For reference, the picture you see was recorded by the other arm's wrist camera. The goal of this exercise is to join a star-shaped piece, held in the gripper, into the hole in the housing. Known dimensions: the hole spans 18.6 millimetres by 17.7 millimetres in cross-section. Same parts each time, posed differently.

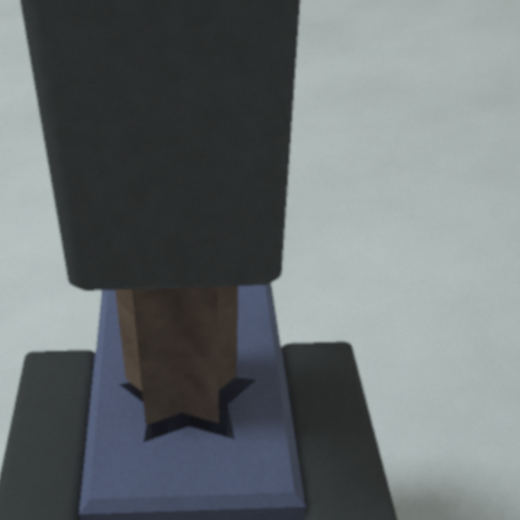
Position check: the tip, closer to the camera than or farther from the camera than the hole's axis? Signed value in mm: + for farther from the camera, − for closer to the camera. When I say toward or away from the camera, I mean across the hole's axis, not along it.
0.5
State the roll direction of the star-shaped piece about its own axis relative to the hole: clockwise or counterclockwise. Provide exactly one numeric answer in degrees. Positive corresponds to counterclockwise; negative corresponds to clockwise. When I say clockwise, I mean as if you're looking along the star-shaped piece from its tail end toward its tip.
0
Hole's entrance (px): x=188, y=397
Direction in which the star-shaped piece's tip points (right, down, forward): [0.02, 0.69, 0.73]

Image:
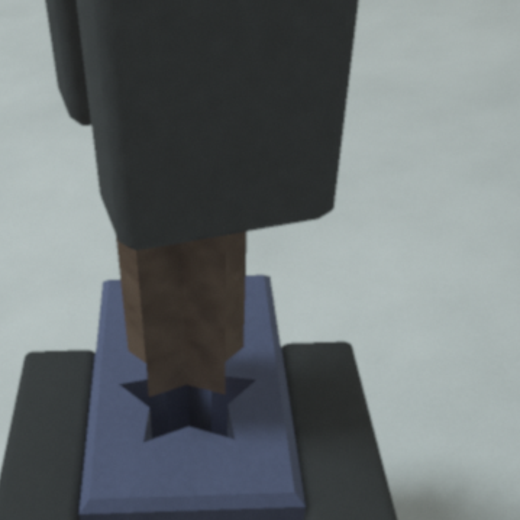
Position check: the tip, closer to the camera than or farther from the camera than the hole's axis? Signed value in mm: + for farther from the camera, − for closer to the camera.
0.1
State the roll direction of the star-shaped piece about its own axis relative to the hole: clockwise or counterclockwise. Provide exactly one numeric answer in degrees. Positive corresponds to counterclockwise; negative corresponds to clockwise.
0
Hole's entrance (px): x=188, y=397
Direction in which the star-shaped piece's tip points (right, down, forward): [0.02, 0.69, 0.72]

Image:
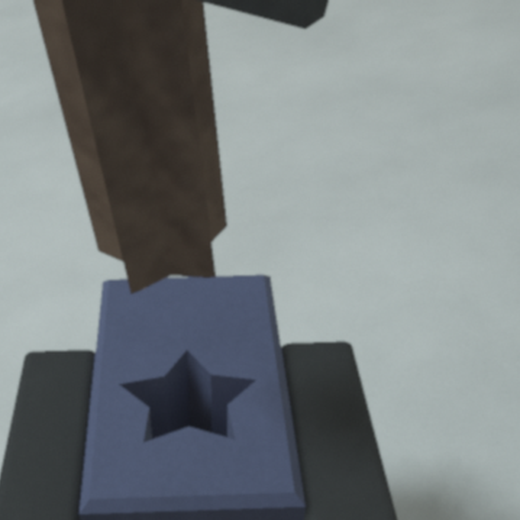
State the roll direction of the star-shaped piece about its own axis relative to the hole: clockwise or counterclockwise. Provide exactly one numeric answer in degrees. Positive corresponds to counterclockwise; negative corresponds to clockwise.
8
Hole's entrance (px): x=188, y=397
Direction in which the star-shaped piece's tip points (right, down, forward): [0.12, 0.64, 0.76]

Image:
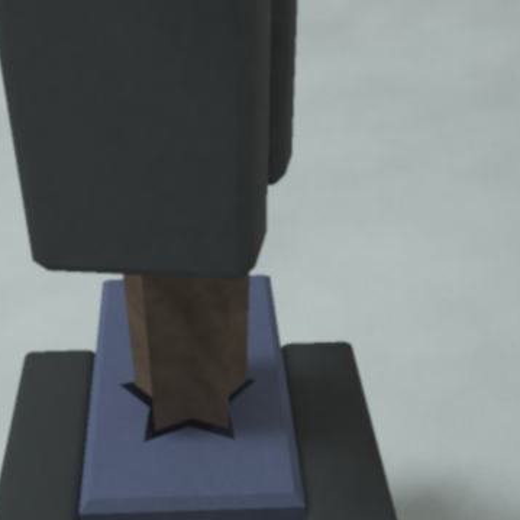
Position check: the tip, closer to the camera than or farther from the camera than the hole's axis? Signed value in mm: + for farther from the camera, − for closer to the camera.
-0.6
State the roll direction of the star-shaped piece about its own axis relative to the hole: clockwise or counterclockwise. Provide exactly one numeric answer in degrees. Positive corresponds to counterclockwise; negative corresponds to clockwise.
0
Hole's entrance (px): x=188, y=397
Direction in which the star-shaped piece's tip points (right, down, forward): [0.02, 0.69, 0.73]

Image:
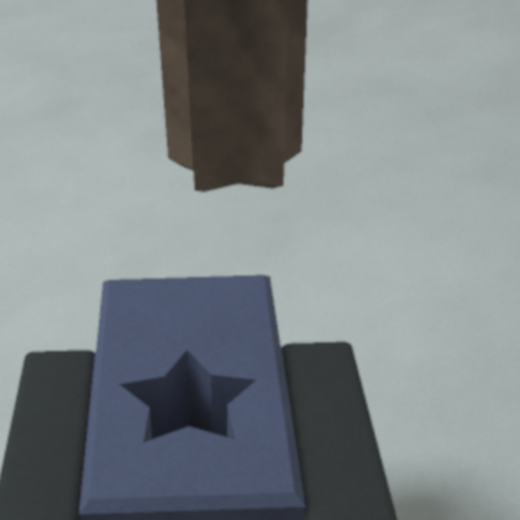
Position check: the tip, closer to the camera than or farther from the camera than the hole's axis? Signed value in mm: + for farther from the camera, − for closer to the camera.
4.9
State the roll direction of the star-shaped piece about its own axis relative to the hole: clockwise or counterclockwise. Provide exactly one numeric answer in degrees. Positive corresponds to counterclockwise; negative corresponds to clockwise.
0
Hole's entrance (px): x=188, y=397
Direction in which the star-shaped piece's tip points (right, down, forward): [0.05, 0.75, 0.66]

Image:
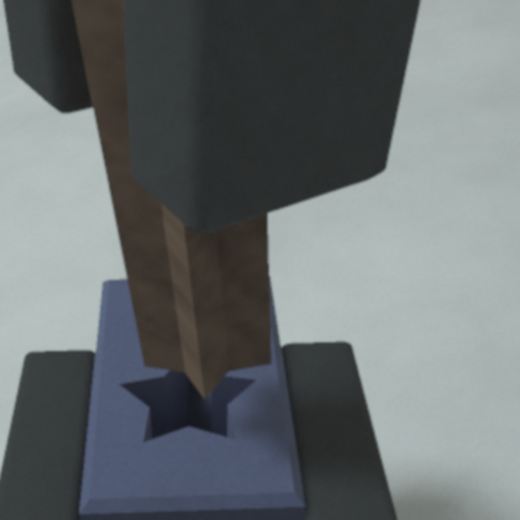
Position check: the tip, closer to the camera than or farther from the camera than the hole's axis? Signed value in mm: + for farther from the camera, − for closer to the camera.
-3.7
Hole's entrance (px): x=188, y=397
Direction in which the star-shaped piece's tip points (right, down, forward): [0.09, 0.64, 0.76]

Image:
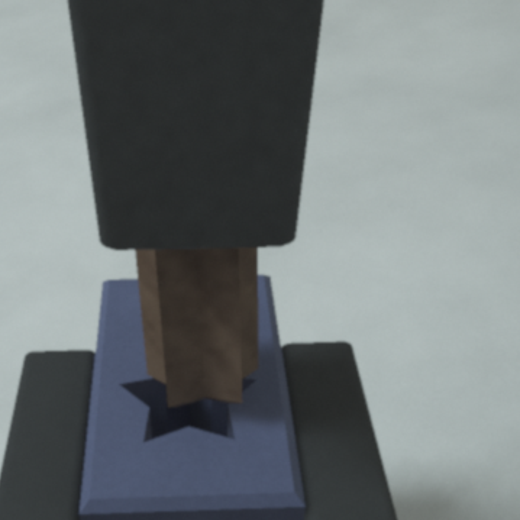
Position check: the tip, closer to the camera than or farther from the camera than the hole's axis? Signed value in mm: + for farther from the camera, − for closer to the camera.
0.5
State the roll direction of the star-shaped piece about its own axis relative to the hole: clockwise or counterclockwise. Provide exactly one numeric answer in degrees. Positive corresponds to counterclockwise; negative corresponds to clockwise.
0
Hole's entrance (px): x=188, y=397
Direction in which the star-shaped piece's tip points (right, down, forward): [0.05, 0.83, 0.55]

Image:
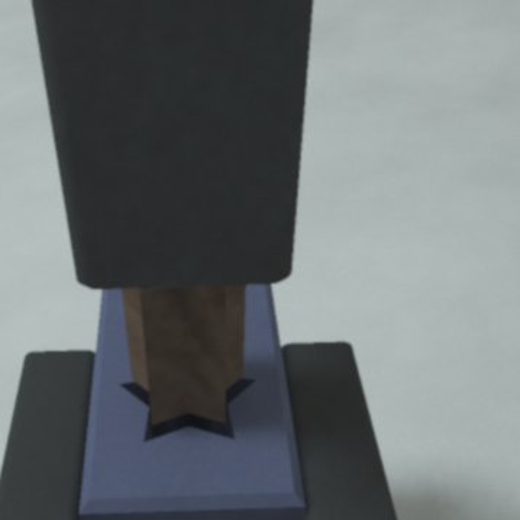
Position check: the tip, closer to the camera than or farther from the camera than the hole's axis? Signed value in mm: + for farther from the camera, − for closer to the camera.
0.0
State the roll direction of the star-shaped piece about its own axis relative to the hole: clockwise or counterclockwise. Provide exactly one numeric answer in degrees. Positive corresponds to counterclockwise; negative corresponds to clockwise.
0
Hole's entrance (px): x=188, y=397
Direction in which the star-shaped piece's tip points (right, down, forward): [0.02, 0.69, 0.73]
